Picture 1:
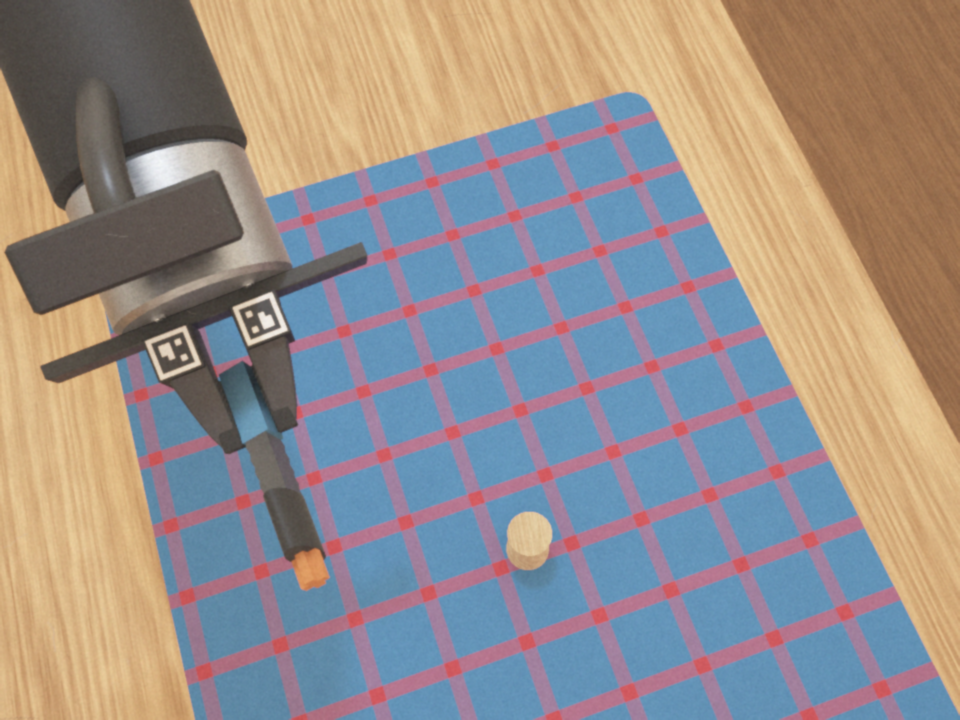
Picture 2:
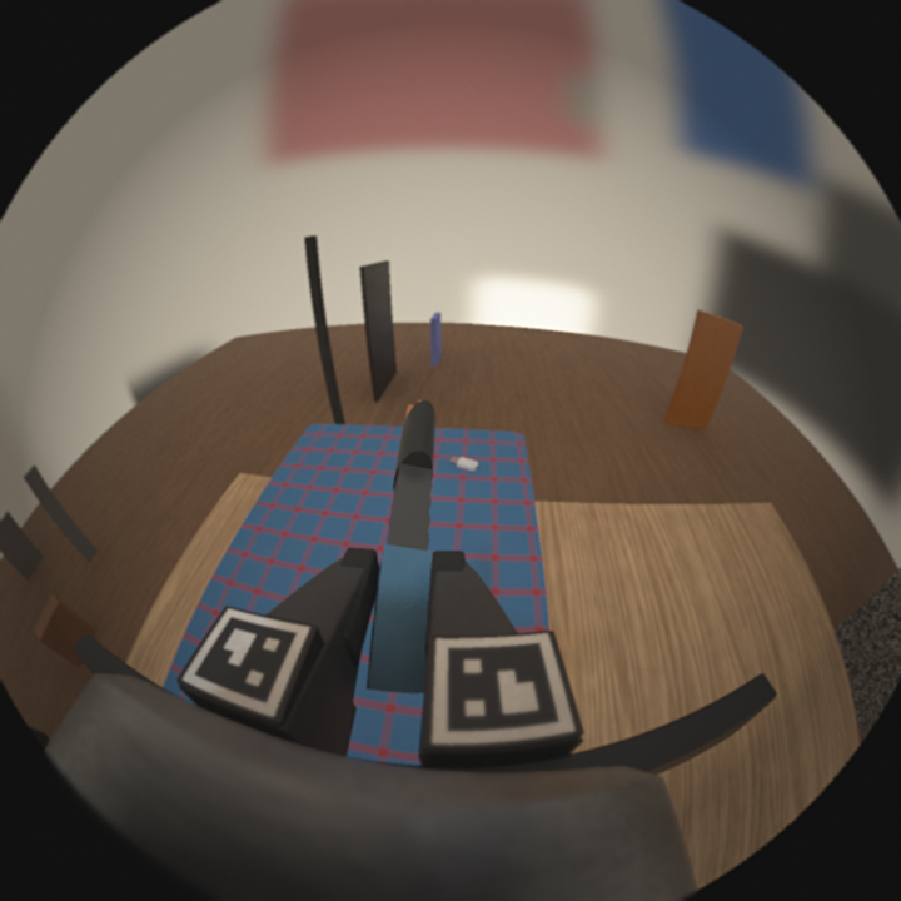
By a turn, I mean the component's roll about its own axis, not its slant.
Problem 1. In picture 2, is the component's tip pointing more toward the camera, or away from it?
Away
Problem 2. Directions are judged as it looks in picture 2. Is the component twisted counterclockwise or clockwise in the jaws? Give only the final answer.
Clockwise
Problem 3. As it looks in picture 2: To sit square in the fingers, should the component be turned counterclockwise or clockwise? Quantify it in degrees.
16° counterclockwise
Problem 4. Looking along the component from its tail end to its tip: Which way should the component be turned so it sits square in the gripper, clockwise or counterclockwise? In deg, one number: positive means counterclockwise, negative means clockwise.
+16
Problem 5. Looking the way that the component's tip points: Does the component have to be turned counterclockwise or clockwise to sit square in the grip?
Counterclockwise
